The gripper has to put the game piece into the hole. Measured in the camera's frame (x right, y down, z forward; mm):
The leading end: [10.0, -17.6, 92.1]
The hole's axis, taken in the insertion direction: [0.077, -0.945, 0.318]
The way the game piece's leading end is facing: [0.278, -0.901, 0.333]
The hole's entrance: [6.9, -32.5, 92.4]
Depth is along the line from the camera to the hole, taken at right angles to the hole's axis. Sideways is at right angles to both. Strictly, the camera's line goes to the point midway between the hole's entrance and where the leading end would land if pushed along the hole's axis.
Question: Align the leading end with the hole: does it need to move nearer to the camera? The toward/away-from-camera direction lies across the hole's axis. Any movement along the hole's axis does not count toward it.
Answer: Yes
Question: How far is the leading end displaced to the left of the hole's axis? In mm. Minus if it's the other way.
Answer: -4
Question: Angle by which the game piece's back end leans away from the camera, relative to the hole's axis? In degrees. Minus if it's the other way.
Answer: -2
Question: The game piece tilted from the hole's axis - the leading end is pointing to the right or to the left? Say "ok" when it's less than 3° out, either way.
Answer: Right
